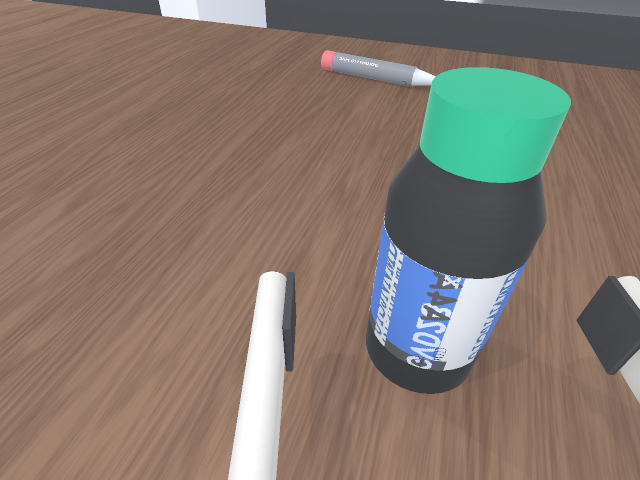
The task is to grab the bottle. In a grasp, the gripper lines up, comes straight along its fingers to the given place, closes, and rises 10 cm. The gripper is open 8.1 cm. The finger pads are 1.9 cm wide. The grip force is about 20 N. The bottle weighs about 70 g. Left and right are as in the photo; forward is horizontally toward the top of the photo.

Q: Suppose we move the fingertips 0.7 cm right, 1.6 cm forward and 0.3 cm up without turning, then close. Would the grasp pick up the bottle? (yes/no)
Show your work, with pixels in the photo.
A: Open fingertips: [319, 245] and [589, 249]
Their height above the table: 4.5 cm
Way in: clear.
The fingers overlap it by 2.3 cm from their tips.
Width at the pads: 3.9 cm
Once gripped, the pads press on it head-on.
Weight: about 70 g
Center of mass: [444, 262]
The pads can hold that.
Answer: yes

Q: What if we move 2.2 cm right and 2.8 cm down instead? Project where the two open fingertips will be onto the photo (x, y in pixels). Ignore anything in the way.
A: [365, 352] and [617, 354]

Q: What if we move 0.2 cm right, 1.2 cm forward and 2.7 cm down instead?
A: [304, 318] and [541, 320]

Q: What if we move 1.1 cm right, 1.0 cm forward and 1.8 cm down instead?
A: [331, 306] and [581, 309]

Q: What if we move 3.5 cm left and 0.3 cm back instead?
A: [163, 303] and [466, 307]

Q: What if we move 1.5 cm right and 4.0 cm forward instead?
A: [342, 207] and [574, 210]
